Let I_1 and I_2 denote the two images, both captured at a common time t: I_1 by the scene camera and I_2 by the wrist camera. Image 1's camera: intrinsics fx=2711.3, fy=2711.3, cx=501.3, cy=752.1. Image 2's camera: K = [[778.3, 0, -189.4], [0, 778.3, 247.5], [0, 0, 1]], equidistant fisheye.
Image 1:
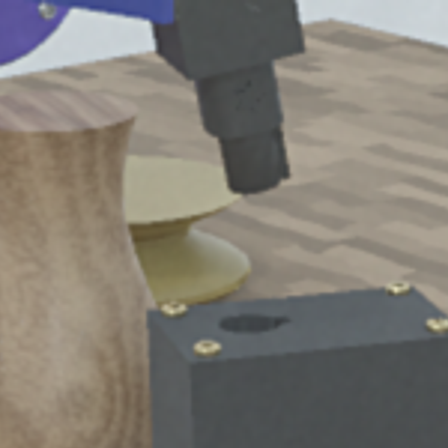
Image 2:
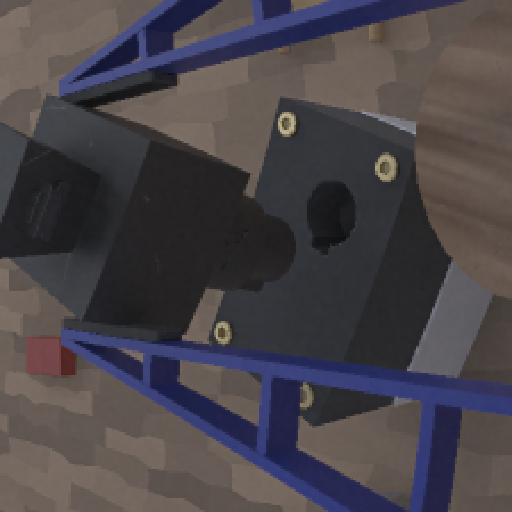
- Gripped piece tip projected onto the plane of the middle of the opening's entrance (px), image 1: (258, 310)
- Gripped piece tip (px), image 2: (271, 250)
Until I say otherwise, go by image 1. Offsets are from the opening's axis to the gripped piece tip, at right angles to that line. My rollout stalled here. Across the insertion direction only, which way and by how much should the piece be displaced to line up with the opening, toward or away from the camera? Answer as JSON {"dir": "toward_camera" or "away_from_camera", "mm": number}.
{"dir": "toward_camera", "mm": 9.9}
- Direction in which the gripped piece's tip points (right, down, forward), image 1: [0.13, 0.85, 0.51]
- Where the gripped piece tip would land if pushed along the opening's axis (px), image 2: (351, 248)
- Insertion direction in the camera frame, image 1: [-0.01, 0.89, 0.45]
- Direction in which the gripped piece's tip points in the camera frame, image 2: [0.93, 0.15, 0.33]
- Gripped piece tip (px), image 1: (255, 185)
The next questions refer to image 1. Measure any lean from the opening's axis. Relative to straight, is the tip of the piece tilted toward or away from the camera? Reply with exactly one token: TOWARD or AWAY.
AWAY
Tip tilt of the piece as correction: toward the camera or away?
As correction, the tip should be tilted 3.3° toward the camera.
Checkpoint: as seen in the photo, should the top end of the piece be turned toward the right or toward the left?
right
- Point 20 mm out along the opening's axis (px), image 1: (246, 240)
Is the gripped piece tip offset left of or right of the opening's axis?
Right
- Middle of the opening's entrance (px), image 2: (330, 212)
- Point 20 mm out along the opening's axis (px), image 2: (279, 210)
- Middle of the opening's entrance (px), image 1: (249, 323)
